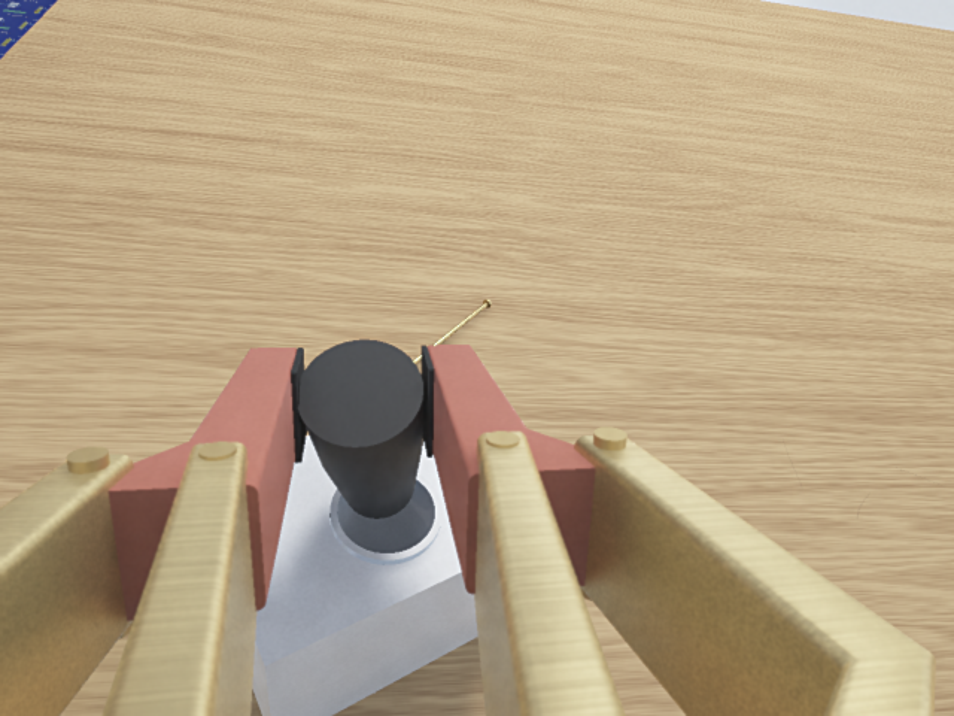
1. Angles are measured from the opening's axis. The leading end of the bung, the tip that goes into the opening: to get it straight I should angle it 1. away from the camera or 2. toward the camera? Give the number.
2
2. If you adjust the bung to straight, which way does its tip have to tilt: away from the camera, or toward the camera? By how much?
Toward the camera, 12 degrees
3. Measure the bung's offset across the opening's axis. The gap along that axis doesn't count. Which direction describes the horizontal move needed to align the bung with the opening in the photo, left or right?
Right
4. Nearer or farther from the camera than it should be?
farther
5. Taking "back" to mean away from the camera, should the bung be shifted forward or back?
forward
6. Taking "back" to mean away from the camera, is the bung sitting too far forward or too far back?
too far back
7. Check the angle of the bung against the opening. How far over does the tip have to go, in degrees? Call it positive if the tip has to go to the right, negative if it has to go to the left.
-7°
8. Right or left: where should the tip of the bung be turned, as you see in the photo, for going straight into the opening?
left
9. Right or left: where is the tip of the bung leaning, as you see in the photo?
right
